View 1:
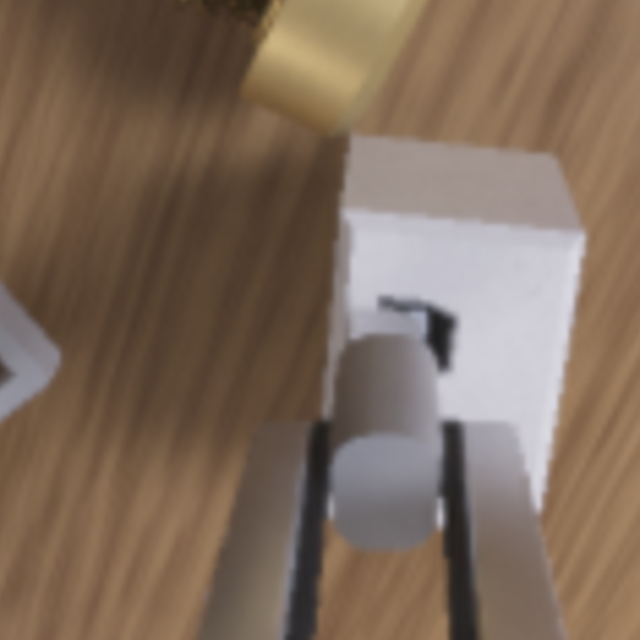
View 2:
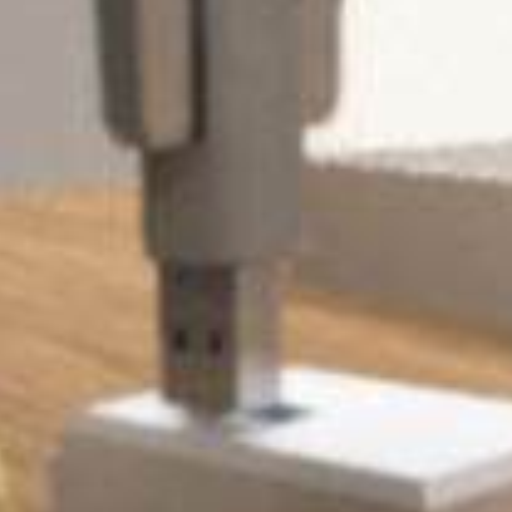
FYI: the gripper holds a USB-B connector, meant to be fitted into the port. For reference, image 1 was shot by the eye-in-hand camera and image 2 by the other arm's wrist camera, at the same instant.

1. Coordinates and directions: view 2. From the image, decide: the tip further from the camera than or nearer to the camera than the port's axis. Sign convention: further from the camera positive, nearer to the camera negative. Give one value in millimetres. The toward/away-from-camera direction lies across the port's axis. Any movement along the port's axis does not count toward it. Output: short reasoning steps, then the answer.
View 2: tip at (228, 404), port at (254, 413)
View 1: tip at (387, 342), port at (415, 340)
Let g be the gap along the axis, d the offset away from view 2's camera, and s the offset to the right in view 2
s ≈ -2.1 mm
In view 2 it looks 0.8 mm out along the axis: 0.98 g + 0.22 d = 0.8
In view 1 it looks -3.1 mm across the axis (right is positive): 0.8 d + 0.6 s = -3.1
Solving: g = 1.3 mm, d = -2.3 mm
Answer: -2.3
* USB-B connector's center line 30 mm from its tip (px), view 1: (385, 471)
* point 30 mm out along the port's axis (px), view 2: (246, 41)
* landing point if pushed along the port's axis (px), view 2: (228, 420)
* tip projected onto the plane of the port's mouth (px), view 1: (387, 338)
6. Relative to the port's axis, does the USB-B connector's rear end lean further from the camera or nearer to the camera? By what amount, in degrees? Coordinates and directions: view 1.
nearer, 1°
